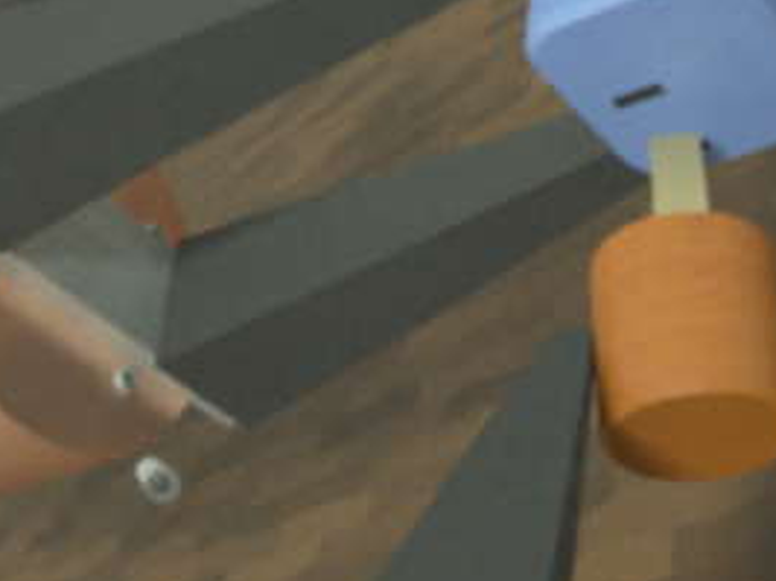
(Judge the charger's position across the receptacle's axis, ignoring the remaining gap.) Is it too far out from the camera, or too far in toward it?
Too far out from the camera, 3.1 mm.
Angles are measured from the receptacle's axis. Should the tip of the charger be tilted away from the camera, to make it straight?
No
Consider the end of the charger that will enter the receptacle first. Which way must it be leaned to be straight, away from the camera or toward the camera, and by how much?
Toward the camera, 3°
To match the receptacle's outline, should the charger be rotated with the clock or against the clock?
against
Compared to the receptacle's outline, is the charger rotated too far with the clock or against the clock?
with
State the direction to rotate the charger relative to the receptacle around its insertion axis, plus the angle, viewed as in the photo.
counterclockwise, 29°
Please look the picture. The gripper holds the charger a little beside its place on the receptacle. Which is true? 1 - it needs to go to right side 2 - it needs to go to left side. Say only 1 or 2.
2
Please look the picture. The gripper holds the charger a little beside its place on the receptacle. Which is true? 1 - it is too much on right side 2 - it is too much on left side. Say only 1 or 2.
1
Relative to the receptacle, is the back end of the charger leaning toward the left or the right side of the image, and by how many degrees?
Toward the right side, 6 degrees
